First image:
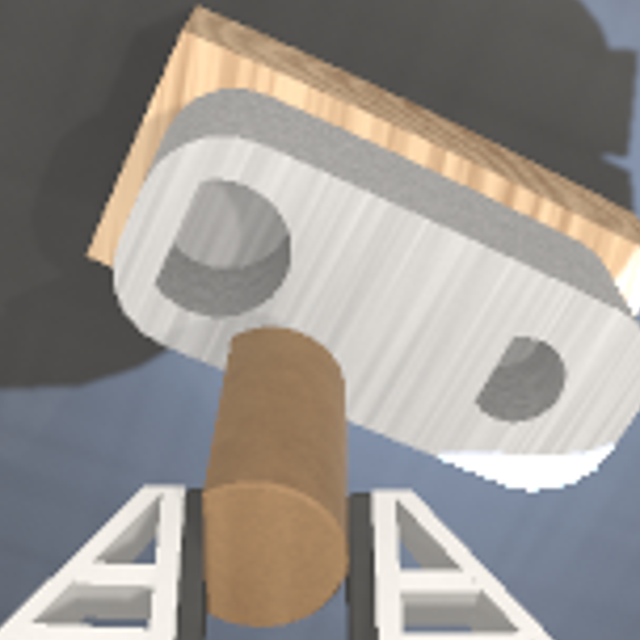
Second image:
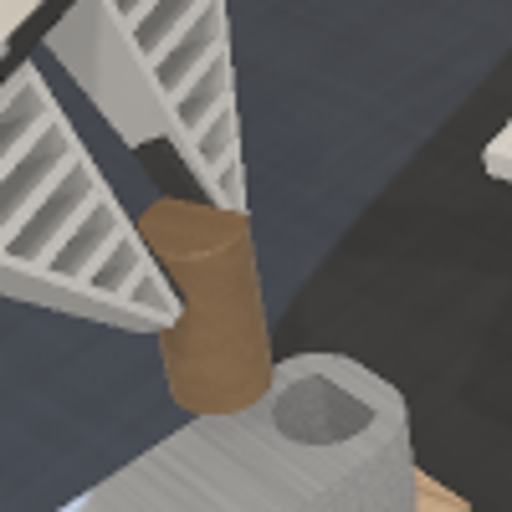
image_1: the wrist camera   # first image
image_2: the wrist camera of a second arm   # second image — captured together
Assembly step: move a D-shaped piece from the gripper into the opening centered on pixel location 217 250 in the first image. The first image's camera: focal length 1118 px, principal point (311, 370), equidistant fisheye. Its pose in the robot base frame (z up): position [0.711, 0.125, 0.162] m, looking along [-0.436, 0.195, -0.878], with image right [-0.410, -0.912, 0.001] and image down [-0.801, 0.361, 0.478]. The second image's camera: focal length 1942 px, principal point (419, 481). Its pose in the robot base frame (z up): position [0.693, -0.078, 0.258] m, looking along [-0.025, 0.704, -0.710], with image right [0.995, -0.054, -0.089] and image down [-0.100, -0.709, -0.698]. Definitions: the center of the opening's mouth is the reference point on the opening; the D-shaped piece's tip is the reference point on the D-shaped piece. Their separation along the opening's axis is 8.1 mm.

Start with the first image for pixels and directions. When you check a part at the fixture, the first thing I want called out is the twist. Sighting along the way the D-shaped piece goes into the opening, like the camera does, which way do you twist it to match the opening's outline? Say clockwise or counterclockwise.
clockwise
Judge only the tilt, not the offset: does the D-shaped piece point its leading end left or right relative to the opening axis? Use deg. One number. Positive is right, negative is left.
+1
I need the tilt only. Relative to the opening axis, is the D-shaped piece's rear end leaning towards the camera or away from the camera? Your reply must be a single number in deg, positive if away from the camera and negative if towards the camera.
0
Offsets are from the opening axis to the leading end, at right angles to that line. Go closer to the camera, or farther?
Closer.
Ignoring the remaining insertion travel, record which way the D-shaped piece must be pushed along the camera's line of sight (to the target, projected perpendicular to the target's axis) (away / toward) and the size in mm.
Toward, 13.2 mm
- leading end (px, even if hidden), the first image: (273, 390)
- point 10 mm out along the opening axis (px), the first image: (210, 285)
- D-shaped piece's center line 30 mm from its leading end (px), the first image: (257, 546)
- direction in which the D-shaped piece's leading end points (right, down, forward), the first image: [0.02, -0.47, 0.88]
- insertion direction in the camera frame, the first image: [0.00, -0.48, 0.88]
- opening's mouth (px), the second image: (324, 408)
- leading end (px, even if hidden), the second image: (222, 382)
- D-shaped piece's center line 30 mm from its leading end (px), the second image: (193, 233)
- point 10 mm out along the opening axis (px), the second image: (317, 362)
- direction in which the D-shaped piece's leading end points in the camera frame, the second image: [0.07, 0.71, 0.70]
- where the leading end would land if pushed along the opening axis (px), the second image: (230, 418)
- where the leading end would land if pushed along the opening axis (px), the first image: (275, 357)
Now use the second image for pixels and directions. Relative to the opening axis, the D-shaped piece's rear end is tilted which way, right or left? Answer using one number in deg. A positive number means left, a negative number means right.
-1
